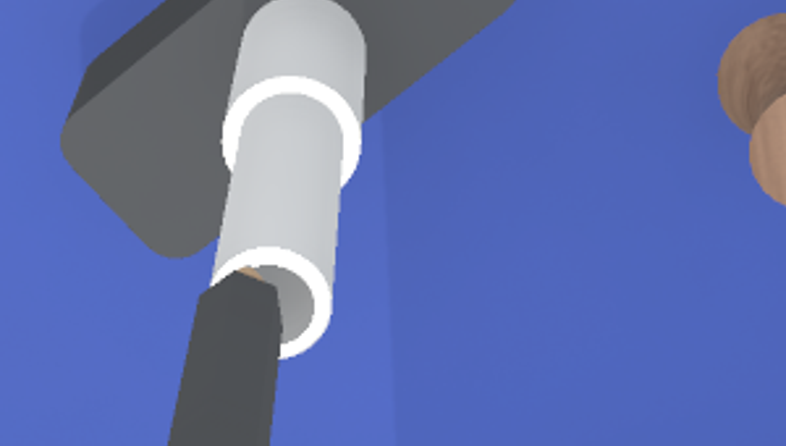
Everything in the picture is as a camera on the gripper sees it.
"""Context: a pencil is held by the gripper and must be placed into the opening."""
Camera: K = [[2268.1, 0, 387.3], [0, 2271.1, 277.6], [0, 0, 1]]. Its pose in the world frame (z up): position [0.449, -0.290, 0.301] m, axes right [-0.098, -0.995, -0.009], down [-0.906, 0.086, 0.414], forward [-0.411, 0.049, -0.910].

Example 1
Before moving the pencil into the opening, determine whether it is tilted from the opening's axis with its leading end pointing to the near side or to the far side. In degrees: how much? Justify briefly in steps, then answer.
Leading end at [248, 268]
30 mm back along its center line: [227, 398]
If it were straight, that would be at [224, 418]
The difference has a component of 19.5 px to the near side
At about 10.77 px/mm, that's 19.5 / 10.77 = 1.8 mm
Its tail end leans asin(1.8 / 30) = 3° that way, so its leading end points to the far side
Answer: 3° to the far side

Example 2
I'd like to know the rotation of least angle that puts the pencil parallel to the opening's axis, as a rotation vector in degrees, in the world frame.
[-1, -3, 0]

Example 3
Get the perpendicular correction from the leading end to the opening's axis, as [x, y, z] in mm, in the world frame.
[-7.2, -0.8, 0.0]

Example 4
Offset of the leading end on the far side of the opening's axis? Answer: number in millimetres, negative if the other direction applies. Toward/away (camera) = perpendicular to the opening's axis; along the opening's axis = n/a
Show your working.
Leading end at [248, 268], opening at [269, 305]
Gap along the axis ≈ 6.8 mm
Pushed straight in, it lands at [252, 239]
Its miss has a component of 62.8 px to the near side
Scale that way ≈ 9.32 px/mm
Offset = 62.8 / 9.32 = 6.7 mm
Answer: -6.7

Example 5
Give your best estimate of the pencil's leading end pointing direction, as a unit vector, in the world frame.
[-0.06, 0.02, -1.00]

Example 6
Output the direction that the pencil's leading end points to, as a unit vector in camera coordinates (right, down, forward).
[0.00, -0.36, 0.93]

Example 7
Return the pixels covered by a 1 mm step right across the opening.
10.2

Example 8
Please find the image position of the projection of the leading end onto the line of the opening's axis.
[265, 336]
